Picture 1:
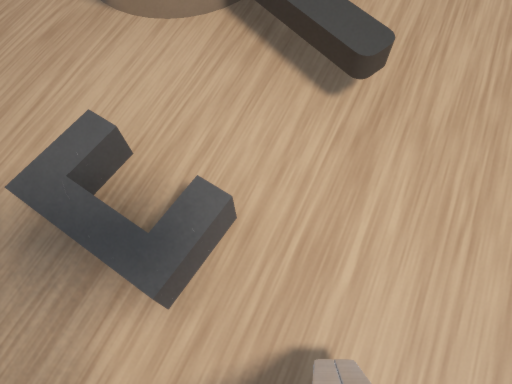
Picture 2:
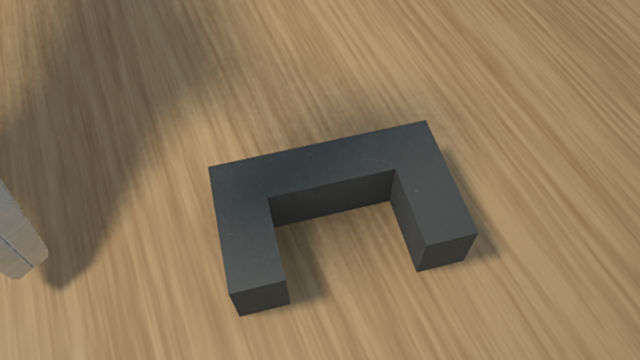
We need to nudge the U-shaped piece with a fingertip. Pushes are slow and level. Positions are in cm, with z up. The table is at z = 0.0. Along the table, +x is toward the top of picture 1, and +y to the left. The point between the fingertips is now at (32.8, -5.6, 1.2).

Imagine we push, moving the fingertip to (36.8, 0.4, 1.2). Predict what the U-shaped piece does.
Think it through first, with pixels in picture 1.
The push goes from (333, 367) to (170, 253).
In picture 1, it goes mostly left.
The center of mass is at (118, 212).
The push's line passes through the center of mass.
Pushing left, through the center of mass, slides it with almost no turn.
Answer: It slides along with almost no turn.
